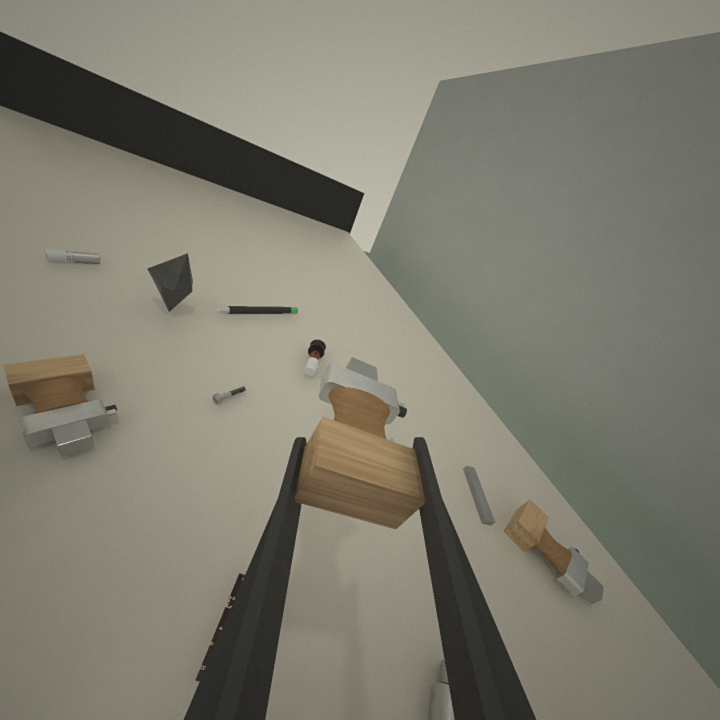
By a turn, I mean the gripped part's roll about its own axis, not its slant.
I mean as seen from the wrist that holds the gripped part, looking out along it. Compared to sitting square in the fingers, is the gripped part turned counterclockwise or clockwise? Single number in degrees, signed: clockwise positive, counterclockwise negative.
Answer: +26.9

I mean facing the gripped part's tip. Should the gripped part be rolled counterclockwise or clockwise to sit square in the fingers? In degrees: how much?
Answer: 26.9° clockwise

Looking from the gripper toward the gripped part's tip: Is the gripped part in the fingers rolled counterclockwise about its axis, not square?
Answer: no

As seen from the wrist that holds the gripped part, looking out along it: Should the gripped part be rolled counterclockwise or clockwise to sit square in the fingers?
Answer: counterclockwise
